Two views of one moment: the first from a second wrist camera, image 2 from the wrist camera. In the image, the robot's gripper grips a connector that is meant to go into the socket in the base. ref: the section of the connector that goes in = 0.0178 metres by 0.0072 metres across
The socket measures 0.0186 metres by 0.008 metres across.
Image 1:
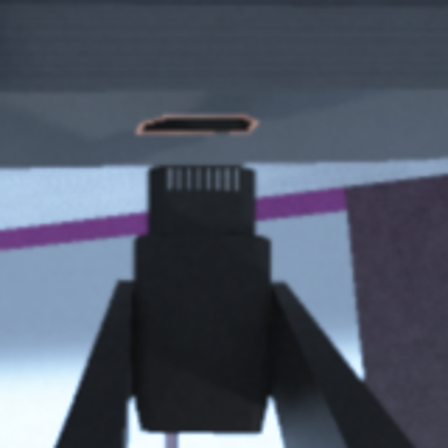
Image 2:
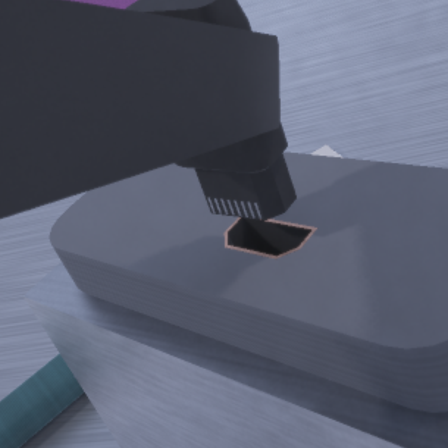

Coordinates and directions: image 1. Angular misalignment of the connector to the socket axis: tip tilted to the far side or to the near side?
Near side
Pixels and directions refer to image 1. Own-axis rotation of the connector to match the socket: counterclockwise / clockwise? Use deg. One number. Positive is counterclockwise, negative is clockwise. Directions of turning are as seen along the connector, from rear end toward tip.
-7.5
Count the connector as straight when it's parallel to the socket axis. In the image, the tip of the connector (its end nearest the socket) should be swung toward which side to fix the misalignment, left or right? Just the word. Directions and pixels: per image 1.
left
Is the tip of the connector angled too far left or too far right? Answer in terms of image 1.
Too far right
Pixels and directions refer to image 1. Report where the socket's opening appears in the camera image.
x=198, y=125
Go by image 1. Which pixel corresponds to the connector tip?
x=201, y=169
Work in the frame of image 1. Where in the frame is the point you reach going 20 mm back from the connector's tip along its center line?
x=201, y=290
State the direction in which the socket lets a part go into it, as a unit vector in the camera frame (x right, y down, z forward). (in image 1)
[-0.05, -0.99, 0.15]
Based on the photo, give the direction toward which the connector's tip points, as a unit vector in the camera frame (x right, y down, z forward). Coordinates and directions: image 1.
[0.01, -1.00, 0.10]
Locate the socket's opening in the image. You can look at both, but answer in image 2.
x=264, y=236
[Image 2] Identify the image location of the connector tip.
x=248, y=206
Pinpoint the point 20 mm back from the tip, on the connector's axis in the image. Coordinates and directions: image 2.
x=215, y=114
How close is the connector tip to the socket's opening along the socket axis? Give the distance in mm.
7.7 mm
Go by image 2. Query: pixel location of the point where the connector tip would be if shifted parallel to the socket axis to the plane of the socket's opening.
x=263, y=237
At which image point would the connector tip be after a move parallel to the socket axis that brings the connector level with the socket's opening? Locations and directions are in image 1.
x=198, y=124
